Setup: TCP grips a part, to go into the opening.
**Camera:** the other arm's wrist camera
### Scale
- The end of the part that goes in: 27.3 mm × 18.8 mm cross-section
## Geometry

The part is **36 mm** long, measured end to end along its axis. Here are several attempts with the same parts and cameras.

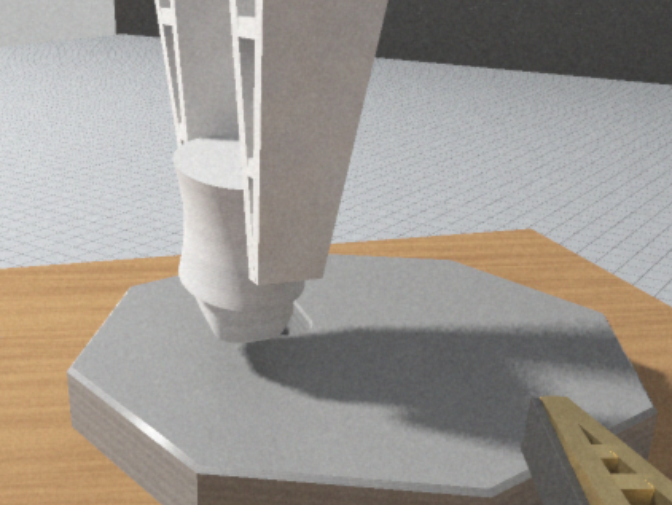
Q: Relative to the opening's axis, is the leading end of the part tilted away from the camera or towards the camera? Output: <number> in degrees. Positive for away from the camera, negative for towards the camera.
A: 5

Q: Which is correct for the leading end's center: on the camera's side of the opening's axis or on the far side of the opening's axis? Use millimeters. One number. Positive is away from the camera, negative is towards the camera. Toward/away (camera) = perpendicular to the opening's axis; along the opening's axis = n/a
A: -23.2

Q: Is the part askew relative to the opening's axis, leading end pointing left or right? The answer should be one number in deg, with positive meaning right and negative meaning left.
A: 1

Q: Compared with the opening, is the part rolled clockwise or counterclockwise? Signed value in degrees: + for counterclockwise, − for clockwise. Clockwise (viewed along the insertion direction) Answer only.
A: 3

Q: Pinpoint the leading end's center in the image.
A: (241,318)

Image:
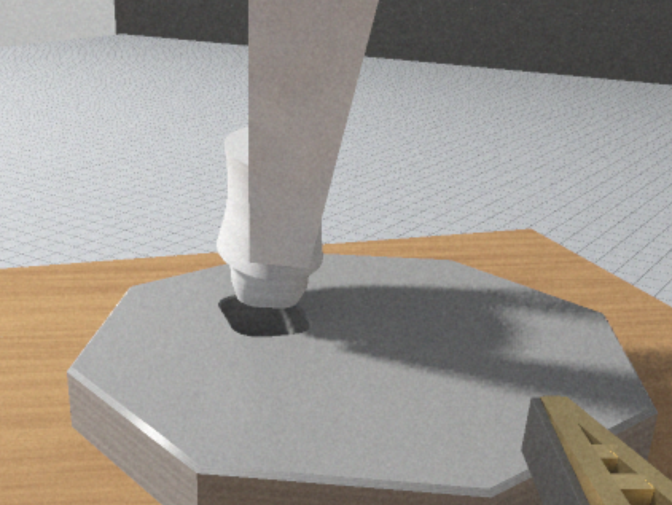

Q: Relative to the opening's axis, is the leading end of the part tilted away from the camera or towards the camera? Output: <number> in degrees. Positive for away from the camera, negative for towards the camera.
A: 5

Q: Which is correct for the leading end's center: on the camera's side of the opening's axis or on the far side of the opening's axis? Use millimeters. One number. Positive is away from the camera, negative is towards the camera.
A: 6.3

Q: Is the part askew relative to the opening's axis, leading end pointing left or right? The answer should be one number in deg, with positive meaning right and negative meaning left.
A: -5

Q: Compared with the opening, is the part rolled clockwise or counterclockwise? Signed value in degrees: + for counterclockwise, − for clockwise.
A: -11

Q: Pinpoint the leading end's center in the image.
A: (265,287)

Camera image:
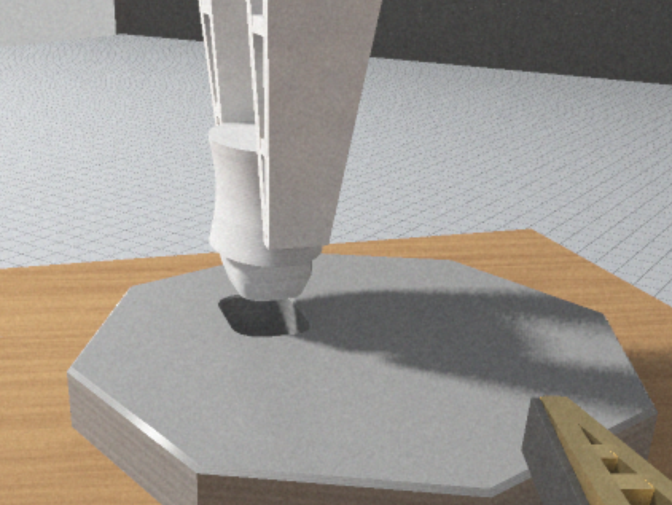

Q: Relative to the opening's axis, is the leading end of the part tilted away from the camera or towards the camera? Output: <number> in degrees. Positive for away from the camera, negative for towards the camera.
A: 0

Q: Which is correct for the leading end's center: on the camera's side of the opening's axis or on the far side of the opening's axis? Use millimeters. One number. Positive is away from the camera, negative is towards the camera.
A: 0.0

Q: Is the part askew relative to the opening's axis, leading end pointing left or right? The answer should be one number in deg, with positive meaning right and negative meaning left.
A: 0

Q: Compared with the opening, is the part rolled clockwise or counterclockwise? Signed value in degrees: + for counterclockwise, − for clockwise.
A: 0

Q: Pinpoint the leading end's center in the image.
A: (264,284)

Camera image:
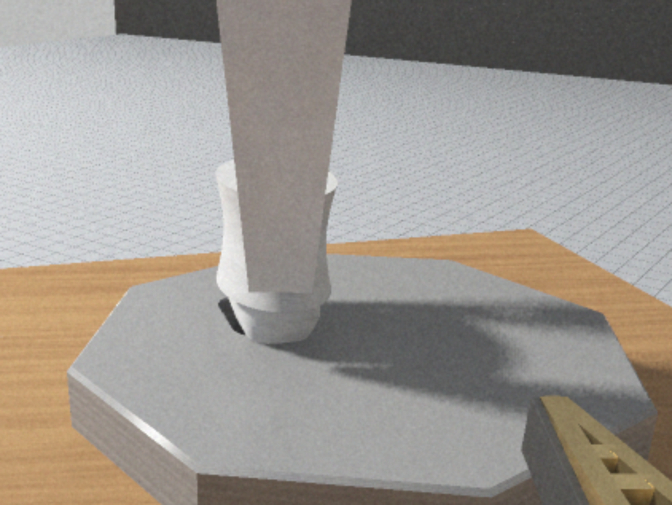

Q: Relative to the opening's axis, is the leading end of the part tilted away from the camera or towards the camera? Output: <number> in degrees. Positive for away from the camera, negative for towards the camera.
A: 1

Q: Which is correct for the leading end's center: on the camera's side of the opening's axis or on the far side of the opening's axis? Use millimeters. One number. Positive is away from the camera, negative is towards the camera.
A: -7.4

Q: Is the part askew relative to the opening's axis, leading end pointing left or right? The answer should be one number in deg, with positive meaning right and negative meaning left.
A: 0

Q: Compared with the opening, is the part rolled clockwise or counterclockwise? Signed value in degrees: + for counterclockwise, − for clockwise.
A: -1

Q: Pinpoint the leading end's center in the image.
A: (272,323)
